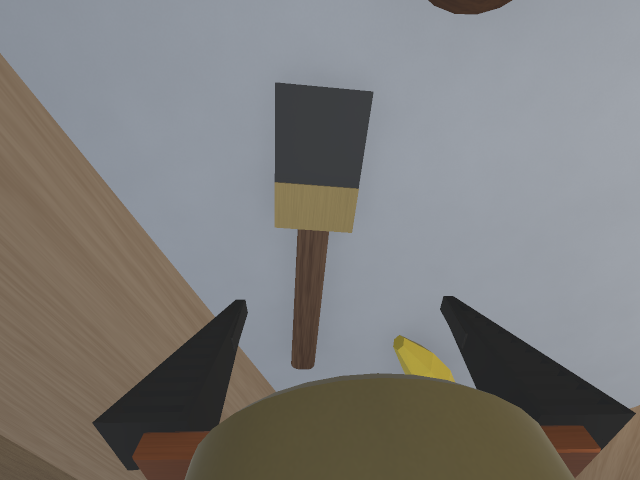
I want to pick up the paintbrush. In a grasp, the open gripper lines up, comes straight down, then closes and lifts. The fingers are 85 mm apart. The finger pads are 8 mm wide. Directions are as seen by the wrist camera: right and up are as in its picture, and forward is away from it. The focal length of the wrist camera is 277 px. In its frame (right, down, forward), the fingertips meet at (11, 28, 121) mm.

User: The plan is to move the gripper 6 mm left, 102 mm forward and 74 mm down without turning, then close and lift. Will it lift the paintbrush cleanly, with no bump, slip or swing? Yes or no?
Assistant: No
